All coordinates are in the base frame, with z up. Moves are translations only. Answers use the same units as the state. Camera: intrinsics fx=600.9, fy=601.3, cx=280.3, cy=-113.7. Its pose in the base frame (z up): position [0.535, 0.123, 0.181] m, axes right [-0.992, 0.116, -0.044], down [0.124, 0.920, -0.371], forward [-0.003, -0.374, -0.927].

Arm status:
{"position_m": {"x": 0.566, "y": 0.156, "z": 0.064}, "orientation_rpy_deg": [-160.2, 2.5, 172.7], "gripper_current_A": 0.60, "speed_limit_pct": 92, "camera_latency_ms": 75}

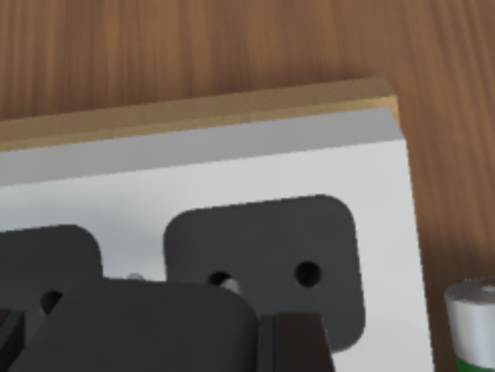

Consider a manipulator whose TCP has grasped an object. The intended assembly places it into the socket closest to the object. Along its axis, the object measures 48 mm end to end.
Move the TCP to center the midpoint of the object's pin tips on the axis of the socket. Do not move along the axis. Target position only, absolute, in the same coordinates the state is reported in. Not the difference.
{"x": 0.551, "y": 0.163, "z": 0.061}
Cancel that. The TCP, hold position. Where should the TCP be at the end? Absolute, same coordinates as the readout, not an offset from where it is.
{"x": 0.566, "y": 0.156, "z": 0.064}
